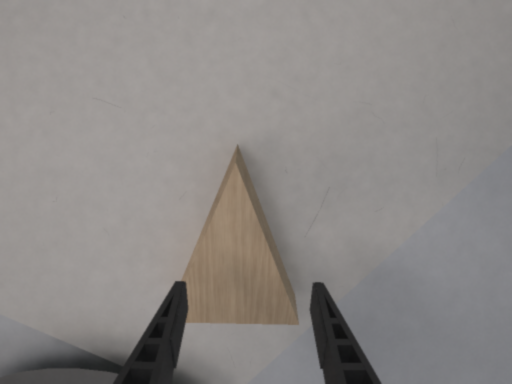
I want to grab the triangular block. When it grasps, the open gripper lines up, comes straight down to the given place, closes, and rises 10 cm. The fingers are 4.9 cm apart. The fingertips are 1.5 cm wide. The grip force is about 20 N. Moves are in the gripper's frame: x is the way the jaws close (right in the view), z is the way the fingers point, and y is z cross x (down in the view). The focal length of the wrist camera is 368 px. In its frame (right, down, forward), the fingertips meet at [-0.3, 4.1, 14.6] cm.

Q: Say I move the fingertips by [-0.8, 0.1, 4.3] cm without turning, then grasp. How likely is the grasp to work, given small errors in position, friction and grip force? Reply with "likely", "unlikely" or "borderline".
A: likely

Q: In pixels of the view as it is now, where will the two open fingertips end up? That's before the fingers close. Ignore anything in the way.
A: [185, 234] and [283, 235]

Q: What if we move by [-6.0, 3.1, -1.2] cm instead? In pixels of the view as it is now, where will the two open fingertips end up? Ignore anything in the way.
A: [39, 372] and [160, 373]
